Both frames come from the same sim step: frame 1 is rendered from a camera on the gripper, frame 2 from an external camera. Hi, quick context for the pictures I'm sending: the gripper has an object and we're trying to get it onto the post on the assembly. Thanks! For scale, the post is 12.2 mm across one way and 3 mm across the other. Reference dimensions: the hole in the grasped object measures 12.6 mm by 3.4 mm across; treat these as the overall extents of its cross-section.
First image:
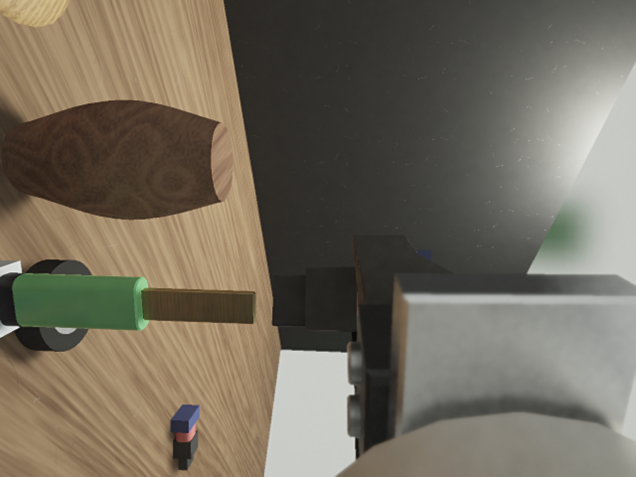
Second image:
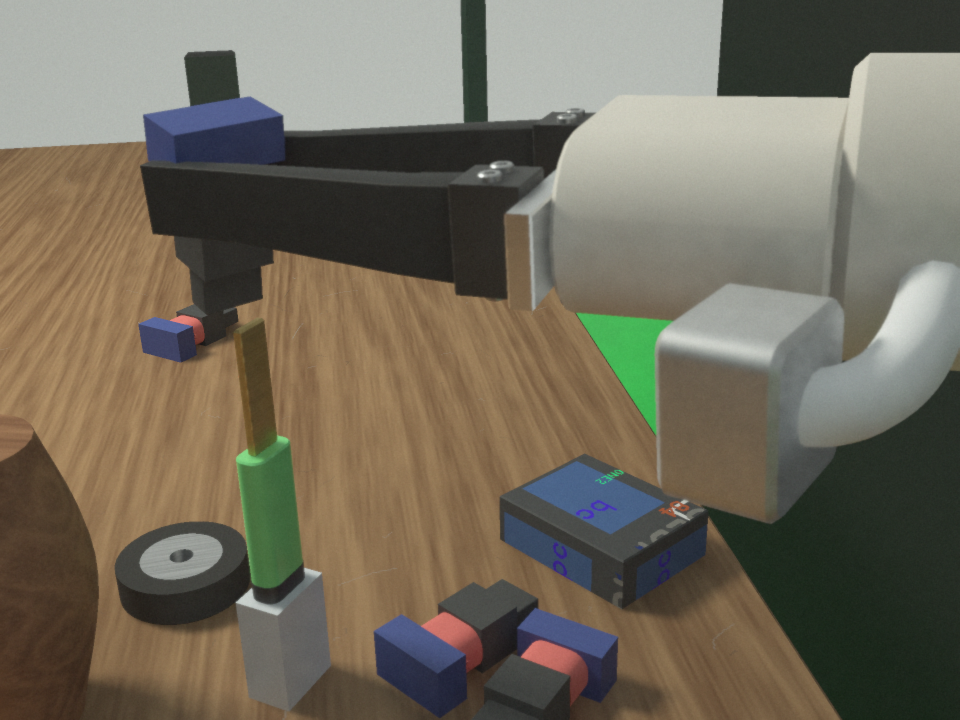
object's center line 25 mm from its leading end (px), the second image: [222, 224]
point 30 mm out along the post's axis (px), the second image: [237, 227]
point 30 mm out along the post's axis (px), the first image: [337, 310]
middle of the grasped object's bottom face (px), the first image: [276, 301]
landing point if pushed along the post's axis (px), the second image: [230, 321]
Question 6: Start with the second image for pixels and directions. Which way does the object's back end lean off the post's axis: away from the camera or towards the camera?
towards
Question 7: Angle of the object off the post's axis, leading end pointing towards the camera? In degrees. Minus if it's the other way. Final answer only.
-9
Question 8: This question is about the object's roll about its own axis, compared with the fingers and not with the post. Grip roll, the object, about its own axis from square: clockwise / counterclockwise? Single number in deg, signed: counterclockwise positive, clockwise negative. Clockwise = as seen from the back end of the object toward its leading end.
-31
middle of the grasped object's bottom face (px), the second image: [227, 300]
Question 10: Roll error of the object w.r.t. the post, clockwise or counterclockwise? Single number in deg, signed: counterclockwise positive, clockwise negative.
-25
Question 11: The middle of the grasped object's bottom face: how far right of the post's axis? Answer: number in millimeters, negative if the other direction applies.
-5
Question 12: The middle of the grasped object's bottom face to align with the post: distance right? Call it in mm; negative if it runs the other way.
5
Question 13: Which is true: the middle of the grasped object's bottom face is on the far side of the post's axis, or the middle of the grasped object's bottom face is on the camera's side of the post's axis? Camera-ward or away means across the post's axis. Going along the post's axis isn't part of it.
far side
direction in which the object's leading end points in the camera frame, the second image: [-0.06, 0.85, 0.52]
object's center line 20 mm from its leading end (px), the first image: [327, 300]
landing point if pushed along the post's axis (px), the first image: [259, 300]
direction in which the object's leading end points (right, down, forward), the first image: [-0.98, 0.04, 0.20]
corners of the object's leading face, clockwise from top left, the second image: [191, 302], [248, 286], [263, 299], [206, 315]
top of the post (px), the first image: [255, 307]
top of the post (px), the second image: [248, 323]
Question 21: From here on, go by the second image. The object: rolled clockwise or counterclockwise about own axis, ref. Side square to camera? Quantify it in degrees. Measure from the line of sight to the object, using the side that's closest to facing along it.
25° counterclockwise
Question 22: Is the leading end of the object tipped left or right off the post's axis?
left
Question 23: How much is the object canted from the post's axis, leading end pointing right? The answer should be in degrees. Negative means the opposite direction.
-2
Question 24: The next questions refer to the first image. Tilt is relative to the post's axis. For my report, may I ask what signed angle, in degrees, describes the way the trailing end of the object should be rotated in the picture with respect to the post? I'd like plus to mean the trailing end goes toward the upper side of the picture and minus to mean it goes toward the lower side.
-2°
